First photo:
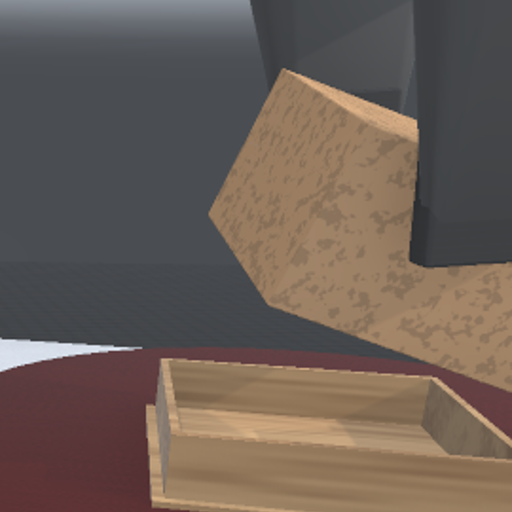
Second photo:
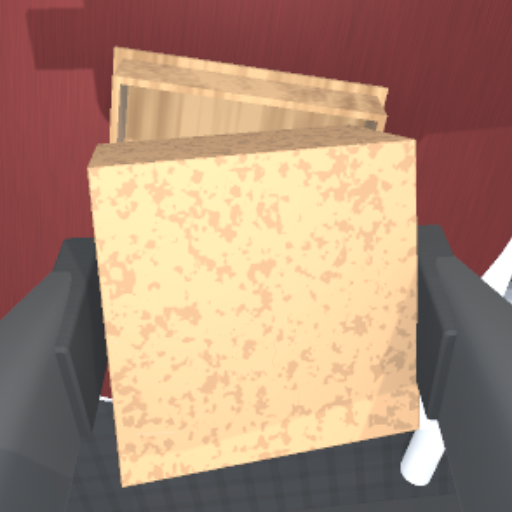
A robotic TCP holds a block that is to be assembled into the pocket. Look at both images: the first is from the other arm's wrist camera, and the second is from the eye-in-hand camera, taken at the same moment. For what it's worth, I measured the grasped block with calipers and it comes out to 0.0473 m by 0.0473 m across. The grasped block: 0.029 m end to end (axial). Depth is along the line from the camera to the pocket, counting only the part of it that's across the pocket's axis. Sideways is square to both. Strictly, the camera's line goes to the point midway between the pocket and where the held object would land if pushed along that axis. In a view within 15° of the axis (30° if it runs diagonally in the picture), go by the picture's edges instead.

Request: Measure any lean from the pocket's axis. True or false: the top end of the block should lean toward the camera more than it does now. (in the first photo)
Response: False

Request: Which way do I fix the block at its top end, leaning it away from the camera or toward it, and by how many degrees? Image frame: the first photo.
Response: Away from the camera, 4.2°

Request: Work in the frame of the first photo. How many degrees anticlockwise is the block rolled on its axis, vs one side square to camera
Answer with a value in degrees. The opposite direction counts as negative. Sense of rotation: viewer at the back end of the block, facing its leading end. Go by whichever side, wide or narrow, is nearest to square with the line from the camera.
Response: +26.9

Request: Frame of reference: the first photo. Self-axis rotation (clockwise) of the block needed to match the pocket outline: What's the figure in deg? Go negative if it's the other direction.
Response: +10.2

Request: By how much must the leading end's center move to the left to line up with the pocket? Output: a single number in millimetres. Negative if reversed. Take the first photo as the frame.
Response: +2.9

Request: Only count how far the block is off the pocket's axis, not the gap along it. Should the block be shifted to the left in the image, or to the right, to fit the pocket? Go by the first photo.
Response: It should be shifted to the left.

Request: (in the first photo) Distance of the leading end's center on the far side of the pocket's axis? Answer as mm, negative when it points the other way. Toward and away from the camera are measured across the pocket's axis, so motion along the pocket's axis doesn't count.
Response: 0.0
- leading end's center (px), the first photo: (353, 298)
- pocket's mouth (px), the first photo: (318, 402)
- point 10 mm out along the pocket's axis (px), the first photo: (327, 350)
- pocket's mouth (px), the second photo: (234, 214)
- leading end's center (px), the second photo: (237, 256)
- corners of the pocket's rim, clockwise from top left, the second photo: (120, 84), (378, 121), (326, 318), (108, 295)
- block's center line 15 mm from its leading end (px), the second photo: (251, 281)
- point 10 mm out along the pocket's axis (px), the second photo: (233, 239)
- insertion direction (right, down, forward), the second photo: [-0.03, -0.47, 0.88]
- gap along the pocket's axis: 19.9 mm
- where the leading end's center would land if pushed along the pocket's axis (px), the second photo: (238, 203)
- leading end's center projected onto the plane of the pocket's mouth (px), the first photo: (335, 404)

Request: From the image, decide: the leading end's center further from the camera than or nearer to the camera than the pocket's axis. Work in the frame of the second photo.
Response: nearer
